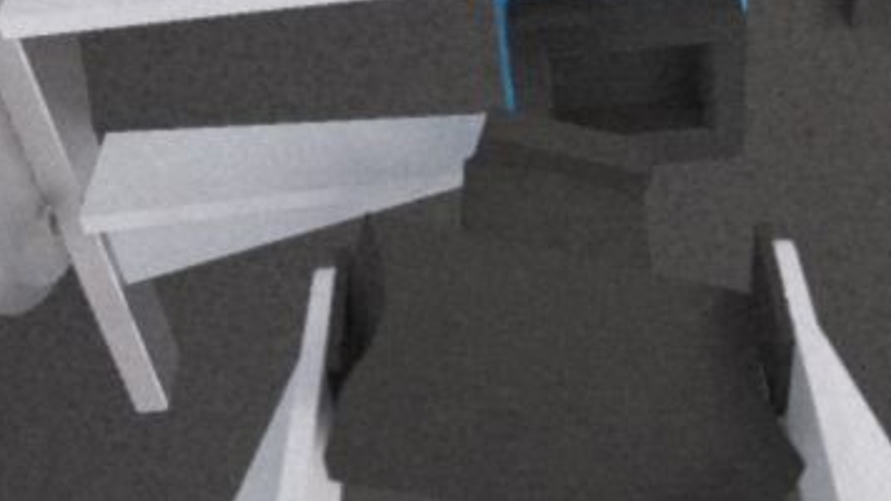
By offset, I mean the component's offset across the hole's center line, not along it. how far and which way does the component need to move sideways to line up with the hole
11.3 mm right
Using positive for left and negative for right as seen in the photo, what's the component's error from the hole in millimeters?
+11.3 mm
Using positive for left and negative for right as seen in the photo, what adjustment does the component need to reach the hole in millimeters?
-11.3 mm
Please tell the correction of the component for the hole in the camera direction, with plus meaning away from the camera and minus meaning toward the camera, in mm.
+2.0 mm
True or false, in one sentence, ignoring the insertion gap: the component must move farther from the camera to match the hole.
True, it must move farther from the camera.
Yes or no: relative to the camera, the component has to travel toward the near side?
No
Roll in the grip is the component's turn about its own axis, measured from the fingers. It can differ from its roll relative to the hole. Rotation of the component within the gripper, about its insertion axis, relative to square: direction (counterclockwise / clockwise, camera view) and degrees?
clockwise, 20°
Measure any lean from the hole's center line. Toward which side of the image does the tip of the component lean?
Right
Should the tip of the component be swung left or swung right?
It should be swung left.
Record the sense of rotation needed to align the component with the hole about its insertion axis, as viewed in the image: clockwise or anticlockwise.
anticlockwise
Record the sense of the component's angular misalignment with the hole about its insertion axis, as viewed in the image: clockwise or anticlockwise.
clockwise
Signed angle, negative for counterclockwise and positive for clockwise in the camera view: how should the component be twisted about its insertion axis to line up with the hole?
-21°
